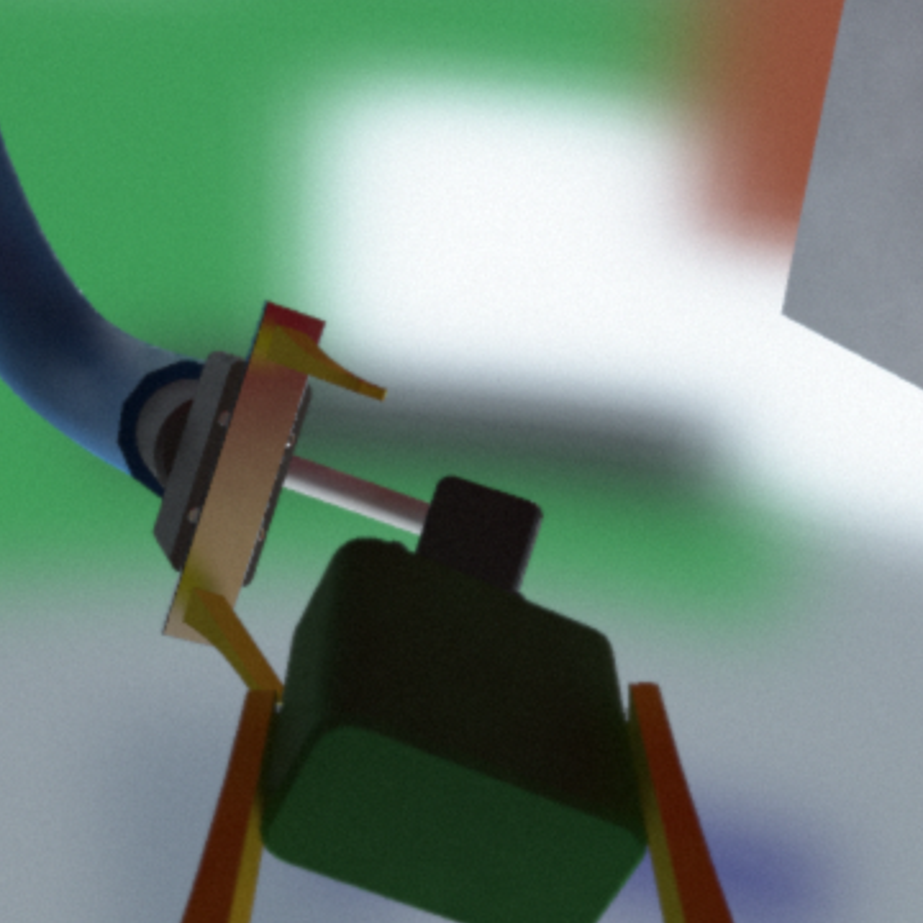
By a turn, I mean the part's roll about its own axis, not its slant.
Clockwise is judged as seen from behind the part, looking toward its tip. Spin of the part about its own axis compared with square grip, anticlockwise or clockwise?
Clockwise
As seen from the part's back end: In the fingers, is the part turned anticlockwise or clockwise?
Clockwise
